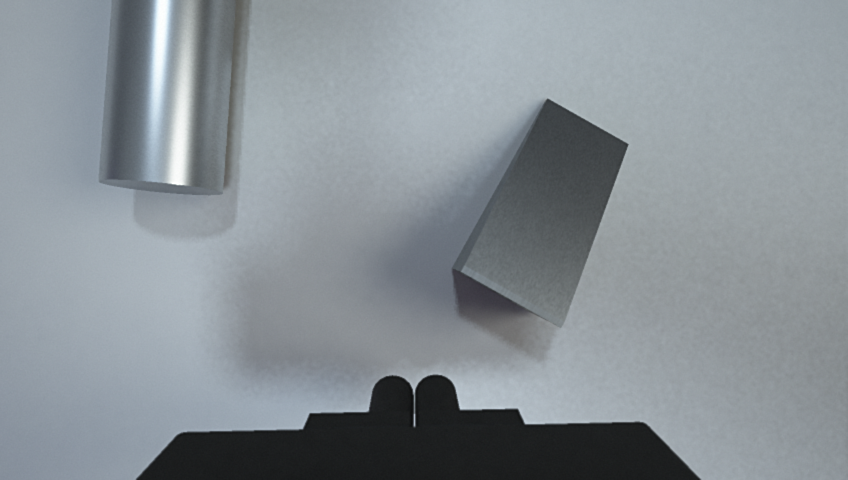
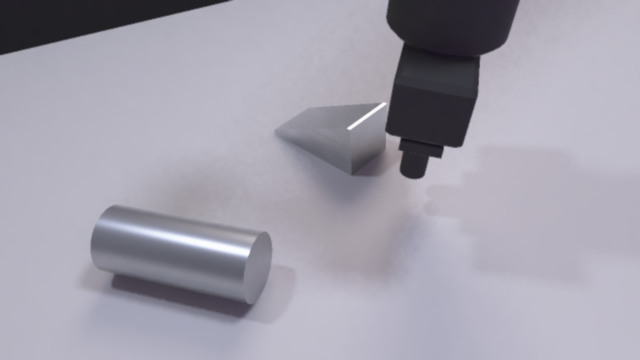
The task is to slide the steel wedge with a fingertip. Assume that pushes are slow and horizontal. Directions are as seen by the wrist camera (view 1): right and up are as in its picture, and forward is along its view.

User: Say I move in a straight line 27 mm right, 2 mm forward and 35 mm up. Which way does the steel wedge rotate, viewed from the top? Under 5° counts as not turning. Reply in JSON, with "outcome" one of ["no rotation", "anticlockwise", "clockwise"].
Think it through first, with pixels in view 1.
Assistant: The push goes from (414, 394) to (502, 277).
In view 1, it goes mostly up.
The center of mass is at (533, 228). Projected to the push's height, it's at (543, 226).
The push's line passes through the center of mass.
Pushing up, through the center of mass, slides it with almost no turn.
Answer: {"outcome": "no rotation"}

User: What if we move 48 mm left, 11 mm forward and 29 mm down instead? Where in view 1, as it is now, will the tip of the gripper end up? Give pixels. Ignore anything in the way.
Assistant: (264, 473)

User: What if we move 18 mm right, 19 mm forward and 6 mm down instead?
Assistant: (469, 394)
